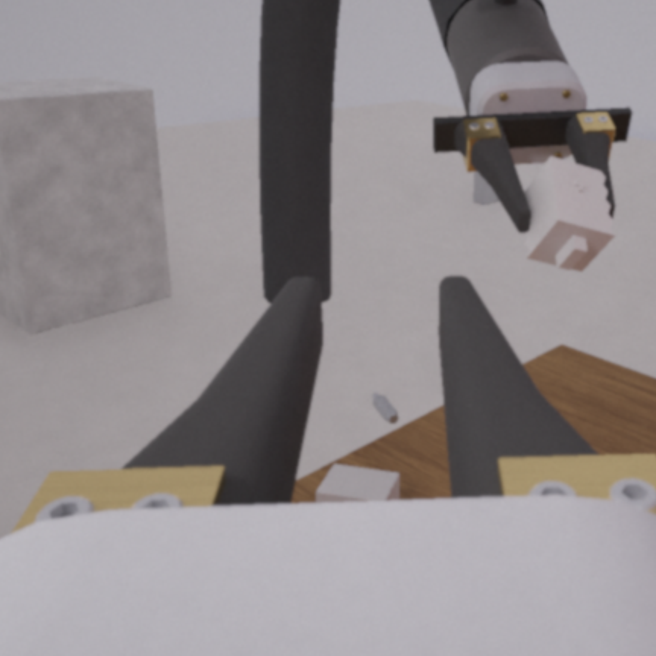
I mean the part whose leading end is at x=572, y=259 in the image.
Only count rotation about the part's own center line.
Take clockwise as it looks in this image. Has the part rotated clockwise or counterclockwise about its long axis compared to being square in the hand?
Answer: clockwise
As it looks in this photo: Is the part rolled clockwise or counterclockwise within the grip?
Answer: clockwise
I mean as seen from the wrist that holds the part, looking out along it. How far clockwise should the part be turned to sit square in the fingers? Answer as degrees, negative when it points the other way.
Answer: 20
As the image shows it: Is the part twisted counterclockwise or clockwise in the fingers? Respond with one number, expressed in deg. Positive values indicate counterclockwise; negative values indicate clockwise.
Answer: -20
